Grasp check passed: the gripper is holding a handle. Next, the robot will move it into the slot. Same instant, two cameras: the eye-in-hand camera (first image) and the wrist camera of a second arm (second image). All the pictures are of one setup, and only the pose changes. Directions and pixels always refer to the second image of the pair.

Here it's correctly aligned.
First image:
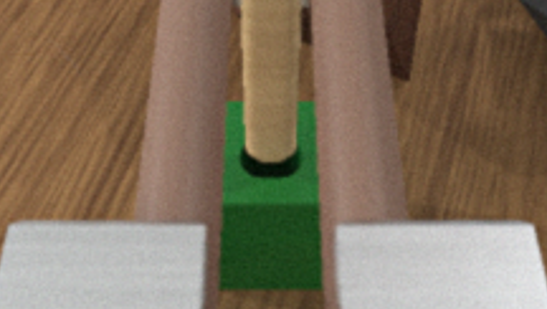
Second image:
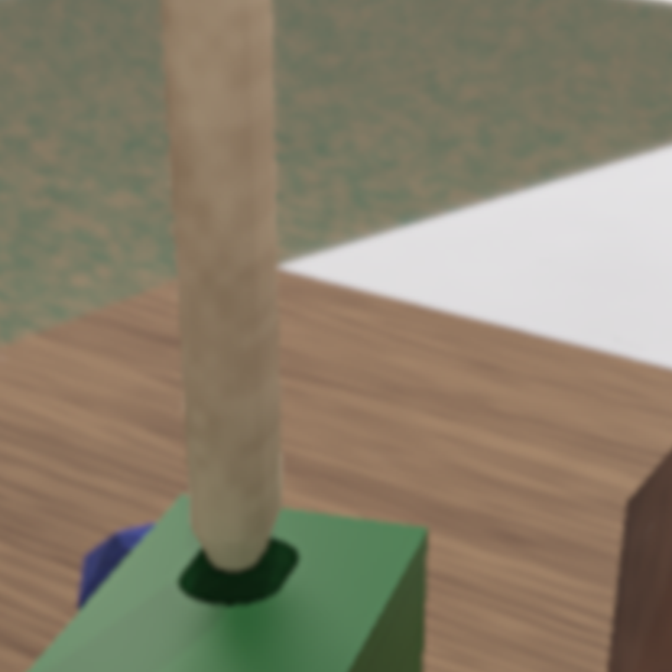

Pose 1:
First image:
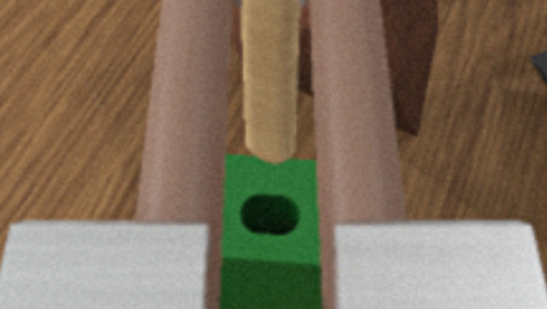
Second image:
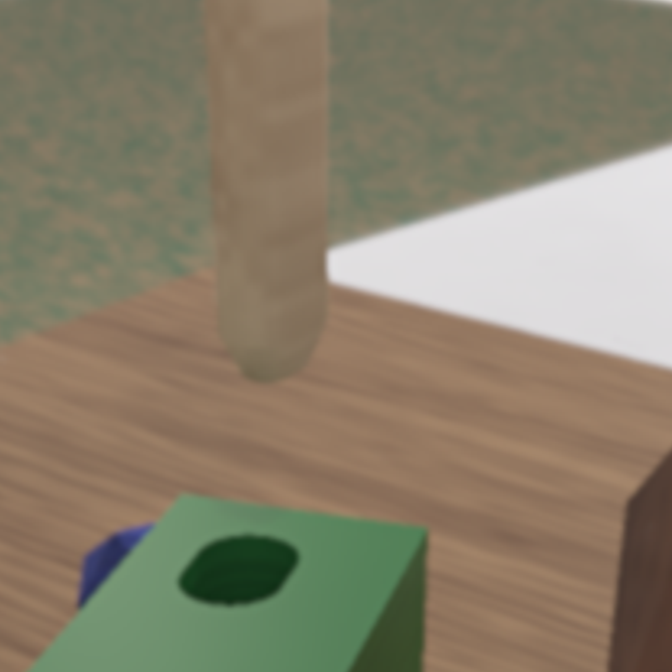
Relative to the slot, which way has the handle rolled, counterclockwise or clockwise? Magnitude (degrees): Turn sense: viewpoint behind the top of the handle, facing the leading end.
15° clockwise

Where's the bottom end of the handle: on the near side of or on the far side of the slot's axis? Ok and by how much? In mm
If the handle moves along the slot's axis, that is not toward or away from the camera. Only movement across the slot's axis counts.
1.2 mm to the near side

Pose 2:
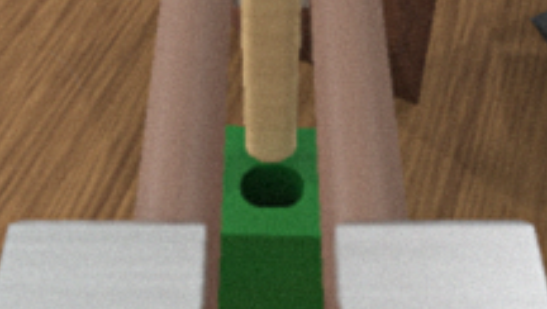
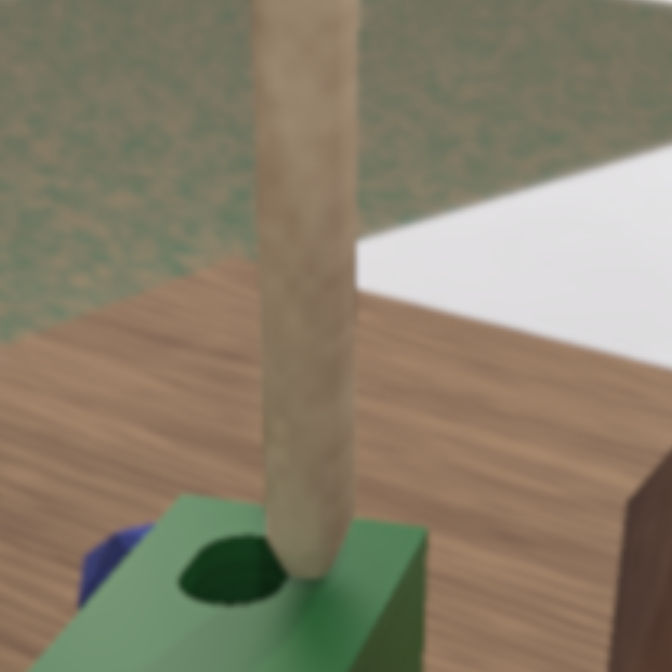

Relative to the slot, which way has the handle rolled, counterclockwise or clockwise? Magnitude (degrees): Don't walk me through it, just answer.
2° counterclockwise

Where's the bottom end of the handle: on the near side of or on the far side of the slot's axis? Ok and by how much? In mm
1.9 mm to the near side

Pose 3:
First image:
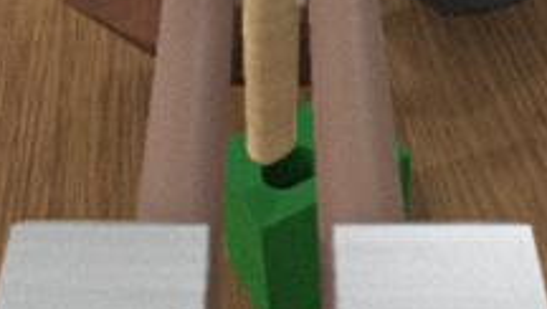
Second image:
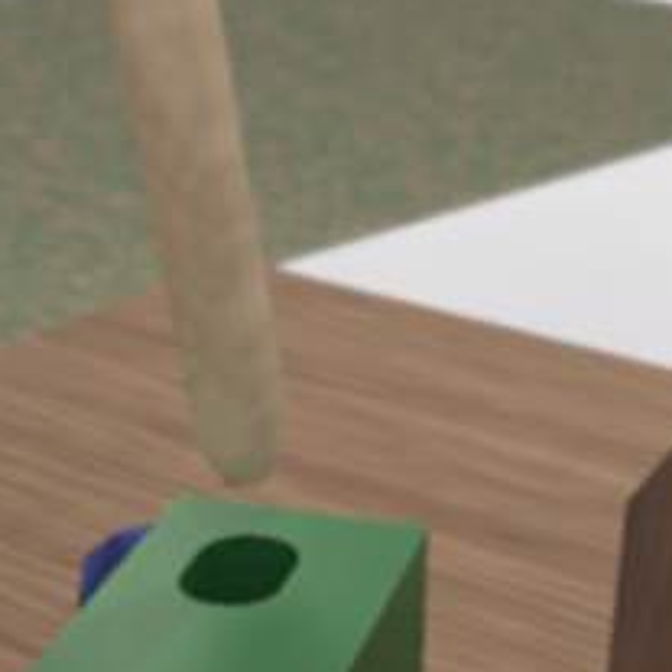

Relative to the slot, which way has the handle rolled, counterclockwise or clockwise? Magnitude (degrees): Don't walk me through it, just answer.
1° clockwise

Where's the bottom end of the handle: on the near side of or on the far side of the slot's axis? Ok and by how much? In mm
4.3 mm to the far side
